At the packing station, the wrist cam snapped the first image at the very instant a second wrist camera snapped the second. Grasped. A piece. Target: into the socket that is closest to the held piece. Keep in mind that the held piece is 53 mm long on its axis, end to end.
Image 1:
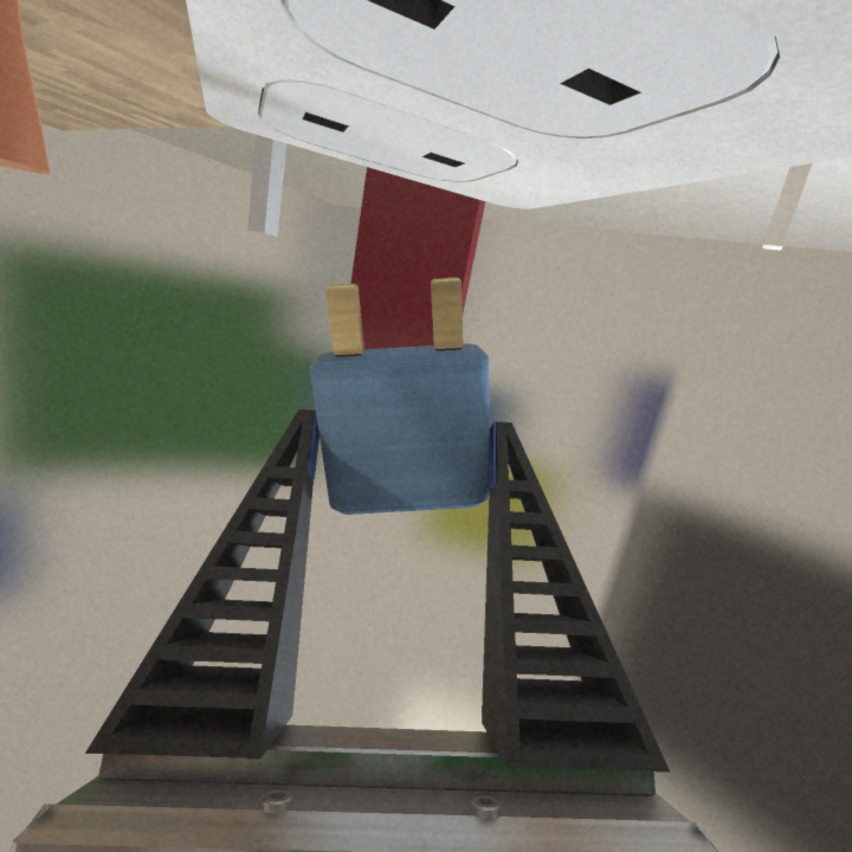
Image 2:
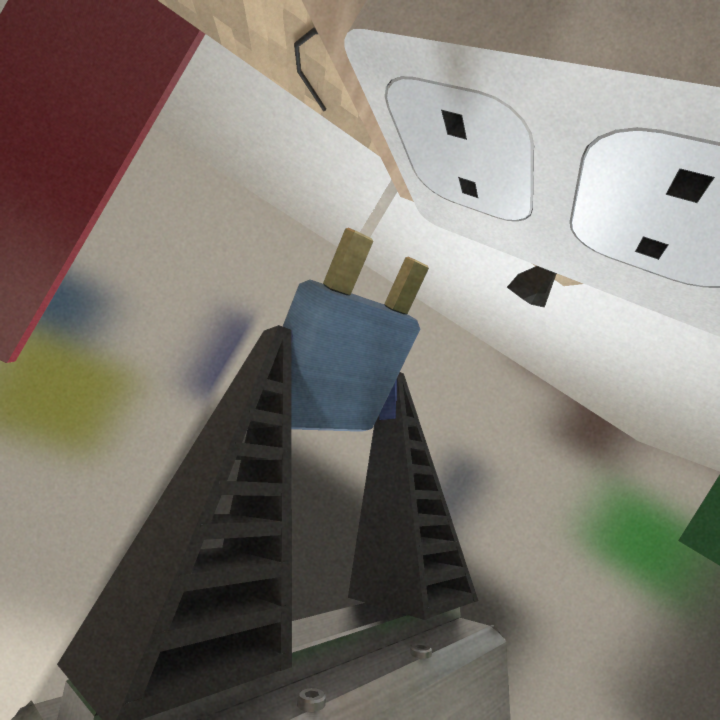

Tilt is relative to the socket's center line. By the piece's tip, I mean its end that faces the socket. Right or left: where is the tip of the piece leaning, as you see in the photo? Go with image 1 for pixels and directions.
left
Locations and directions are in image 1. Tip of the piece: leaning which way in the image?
Left
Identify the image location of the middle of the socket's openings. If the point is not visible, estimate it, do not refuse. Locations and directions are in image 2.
(462, 159)
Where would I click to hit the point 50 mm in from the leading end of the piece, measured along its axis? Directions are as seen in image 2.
(318, 412)
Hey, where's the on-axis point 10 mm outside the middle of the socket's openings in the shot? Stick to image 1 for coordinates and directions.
(378, 202)
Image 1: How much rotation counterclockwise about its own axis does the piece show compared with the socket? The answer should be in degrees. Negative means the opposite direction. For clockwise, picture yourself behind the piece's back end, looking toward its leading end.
20
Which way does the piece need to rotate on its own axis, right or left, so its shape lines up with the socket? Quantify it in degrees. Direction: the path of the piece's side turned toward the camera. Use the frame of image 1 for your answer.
Right, 20 degrees
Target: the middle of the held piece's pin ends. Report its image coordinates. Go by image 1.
(393, 281)
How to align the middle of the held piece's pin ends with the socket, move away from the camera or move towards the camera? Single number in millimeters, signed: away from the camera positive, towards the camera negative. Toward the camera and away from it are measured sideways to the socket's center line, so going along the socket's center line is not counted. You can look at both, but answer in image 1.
-10.4
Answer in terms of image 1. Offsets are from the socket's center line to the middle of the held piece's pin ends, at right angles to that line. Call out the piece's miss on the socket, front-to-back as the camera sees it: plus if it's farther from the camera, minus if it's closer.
+10.4 mm
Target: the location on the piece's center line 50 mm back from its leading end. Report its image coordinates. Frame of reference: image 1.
(409, 491)
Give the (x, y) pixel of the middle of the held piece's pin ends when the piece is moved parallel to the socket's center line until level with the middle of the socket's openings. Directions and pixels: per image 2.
(437, 170)
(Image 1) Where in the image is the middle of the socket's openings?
(387, 142)
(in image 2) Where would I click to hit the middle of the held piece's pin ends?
(391, 247)
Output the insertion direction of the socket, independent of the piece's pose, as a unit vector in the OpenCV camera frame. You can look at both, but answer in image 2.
[0.51, -0.86, -0.02]
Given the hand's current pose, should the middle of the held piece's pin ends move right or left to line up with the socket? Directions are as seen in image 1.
Left
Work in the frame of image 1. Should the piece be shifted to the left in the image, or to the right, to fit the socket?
It should be shifted to the left.
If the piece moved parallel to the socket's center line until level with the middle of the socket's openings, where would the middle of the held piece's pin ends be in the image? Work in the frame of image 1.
(412, 163)
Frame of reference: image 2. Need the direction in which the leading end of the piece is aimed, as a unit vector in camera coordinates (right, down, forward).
[0.40, -0.88, -0.25]
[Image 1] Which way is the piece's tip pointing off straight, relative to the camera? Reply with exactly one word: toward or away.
toward
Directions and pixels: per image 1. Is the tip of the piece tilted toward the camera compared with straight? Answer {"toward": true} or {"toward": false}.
{"toward": true}
